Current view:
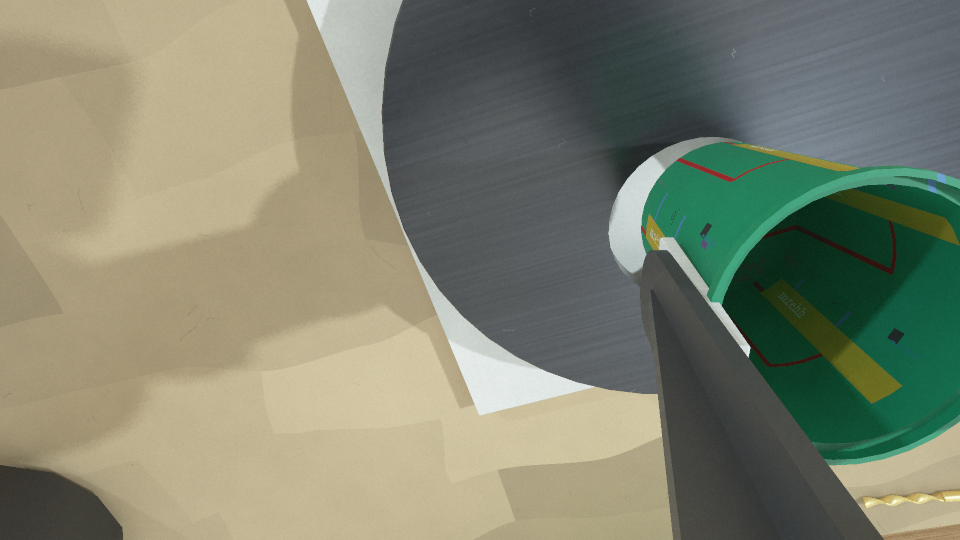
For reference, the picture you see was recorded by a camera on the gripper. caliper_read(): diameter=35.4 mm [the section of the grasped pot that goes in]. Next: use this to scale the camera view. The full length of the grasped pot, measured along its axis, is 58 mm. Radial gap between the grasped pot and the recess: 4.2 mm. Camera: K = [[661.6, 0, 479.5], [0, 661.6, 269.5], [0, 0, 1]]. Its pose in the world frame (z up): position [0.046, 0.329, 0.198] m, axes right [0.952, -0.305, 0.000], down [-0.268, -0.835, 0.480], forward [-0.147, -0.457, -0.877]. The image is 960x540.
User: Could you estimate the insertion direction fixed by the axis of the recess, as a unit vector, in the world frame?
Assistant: [0.00, 0.00, -1.00]
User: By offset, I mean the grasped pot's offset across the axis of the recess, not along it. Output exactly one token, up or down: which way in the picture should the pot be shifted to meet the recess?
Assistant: down
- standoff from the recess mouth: 13.9 mm
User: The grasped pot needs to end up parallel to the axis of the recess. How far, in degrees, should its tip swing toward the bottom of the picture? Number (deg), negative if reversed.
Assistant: -10
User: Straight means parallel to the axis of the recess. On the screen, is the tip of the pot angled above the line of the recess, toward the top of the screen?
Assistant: No
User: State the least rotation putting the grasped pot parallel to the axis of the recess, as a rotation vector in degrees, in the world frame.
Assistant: [9, -3, 0]
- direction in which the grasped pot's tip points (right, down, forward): [-0.01, -0.33, 0.94]
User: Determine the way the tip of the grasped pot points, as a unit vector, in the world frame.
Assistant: [-0.06, -0.16, -0.99]
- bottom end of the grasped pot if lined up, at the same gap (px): (715, 248)
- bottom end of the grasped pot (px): (720, 221)
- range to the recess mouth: 17.2 cm
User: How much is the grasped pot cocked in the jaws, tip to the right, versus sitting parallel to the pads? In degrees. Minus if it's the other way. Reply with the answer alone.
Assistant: 0
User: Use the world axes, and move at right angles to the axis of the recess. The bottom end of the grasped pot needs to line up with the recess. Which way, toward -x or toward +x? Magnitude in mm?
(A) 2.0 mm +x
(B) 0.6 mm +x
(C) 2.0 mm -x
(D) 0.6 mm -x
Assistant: C
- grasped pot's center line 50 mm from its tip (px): (836, 307)
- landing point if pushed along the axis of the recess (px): (702, 197)
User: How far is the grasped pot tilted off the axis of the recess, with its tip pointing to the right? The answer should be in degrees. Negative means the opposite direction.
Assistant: 0
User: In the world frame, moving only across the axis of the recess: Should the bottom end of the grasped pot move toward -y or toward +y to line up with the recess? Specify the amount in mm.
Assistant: -y, 6.5 mm
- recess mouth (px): (697, 223)
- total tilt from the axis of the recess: 10°
